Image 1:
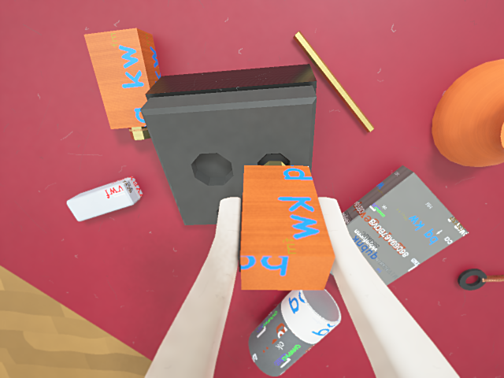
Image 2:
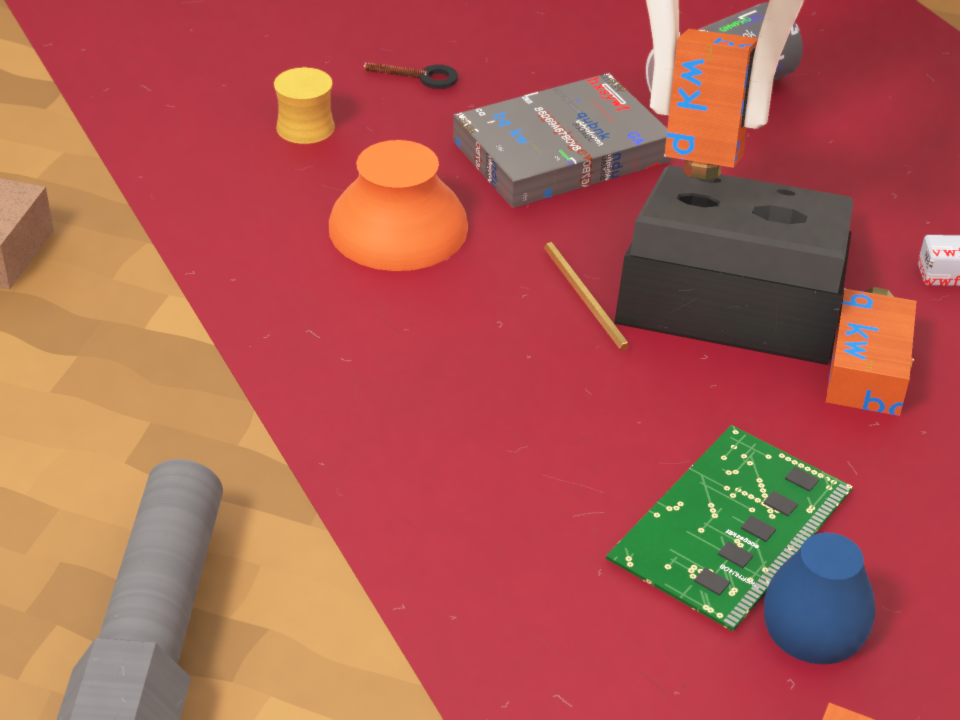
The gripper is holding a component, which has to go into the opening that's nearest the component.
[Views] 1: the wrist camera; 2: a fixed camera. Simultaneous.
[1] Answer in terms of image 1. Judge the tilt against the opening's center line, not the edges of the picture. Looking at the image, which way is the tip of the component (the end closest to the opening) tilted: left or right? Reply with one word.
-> left

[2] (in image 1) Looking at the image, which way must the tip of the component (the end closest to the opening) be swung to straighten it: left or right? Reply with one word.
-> right

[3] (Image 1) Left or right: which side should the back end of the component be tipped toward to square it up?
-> Left

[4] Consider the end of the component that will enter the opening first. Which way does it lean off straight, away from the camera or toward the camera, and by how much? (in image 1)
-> Away from the camera, 2°

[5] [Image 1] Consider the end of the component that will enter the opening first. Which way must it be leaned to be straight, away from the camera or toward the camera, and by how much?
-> Toward the camera, 2°

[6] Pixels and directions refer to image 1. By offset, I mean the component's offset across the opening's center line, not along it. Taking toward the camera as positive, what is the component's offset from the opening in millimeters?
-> 5 mm

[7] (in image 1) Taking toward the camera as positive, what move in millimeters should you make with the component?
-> -5 mm

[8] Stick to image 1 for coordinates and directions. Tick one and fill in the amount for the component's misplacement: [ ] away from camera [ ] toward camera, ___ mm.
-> Toward camera, 5 mm
